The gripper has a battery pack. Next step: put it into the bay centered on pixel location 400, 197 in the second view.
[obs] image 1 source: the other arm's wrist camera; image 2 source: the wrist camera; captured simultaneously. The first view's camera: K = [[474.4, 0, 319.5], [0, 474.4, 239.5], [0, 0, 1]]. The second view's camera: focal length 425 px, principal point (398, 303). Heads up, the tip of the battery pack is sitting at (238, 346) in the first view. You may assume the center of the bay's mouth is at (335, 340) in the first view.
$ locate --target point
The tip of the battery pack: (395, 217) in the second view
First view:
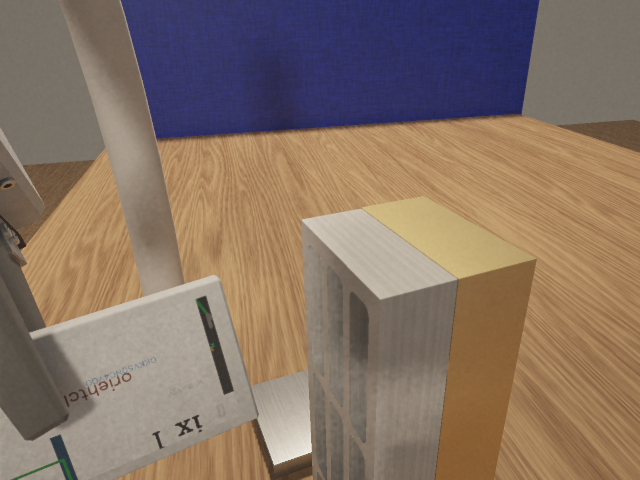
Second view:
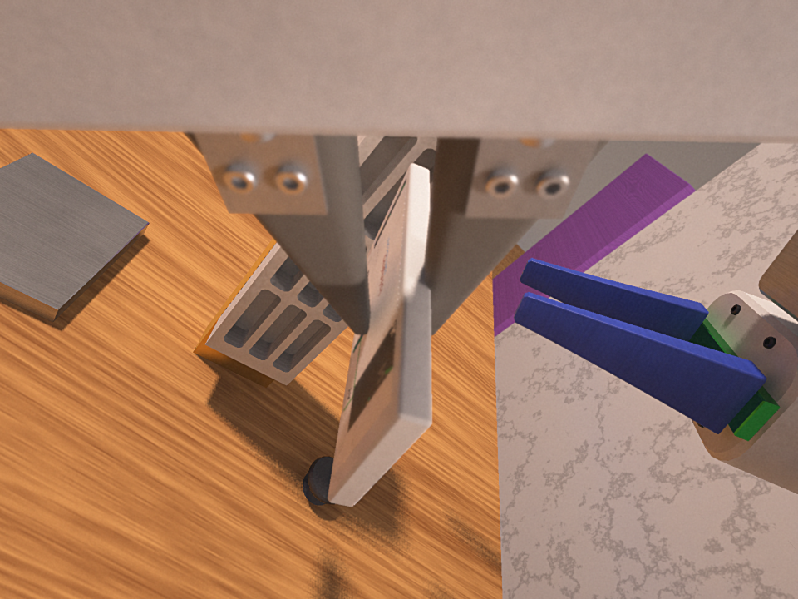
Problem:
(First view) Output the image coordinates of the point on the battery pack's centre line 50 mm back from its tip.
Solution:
(51, 416)

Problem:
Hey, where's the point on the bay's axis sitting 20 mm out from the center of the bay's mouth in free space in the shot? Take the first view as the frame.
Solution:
(272, 357)

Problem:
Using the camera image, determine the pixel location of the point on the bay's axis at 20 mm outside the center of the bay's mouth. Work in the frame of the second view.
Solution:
(399, 220)

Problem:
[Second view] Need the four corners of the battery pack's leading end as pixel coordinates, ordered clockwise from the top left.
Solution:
(412, 164), (427, 170), (381, 261), (368, 257)

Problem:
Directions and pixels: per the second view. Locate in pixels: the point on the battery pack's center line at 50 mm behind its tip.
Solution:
(385, 317)

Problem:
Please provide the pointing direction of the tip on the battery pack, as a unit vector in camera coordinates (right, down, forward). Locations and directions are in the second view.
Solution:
[0.05, -0.70, 0.71]

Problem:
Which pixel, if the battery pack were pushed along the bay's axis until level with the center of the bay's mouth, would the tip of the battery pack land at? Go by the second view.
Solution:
(397, 184)

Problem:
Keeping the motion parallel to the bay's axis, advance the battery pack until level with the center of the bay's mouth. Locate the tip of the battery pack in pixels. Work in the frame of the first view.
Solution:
(329, 322)

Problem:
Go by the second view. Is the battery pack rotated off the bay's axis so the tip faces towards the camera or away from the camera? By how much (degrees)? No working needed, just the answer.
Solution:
towards, 6 degrees

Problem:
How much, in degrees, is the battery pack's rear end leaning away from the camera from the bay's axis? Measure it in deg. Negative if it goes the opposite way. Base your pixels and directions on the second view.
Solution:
6

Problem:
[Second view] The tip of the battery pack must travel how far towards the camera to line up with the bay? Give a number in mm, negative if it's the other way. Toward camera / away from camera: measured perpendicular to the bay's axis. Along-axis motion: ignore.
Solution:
-5.6

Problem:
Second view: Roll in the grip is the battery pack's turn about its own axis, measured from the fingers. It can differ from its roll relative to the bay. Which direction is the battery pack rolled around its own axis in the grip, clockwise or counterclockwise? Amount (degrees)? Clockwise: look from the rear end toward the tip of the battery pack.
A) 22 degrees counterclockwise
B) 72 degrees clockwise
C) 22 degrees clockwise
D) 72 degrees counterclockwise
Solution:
C

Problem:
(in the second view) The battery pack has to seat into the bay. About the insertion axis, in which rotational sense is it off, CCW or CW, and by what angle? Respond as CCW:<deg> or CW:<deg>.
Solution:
CCW:17
